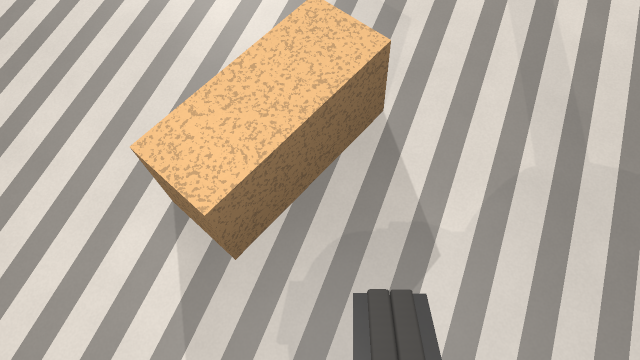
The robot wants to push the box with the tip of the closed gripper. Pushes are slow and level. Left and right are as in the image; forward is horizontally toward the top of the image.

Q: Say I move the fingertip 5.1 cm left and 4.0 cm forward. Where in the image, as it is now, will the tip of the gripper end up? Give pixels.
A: [205, 183]

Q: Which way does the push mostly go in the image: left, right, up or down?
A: left

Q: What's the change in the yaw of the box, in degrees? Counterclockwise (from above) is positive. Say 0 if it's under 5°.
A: -33

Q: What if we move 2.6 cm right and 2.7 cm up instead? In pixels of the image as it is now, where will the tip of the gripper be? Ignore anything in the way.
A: [529, 292]
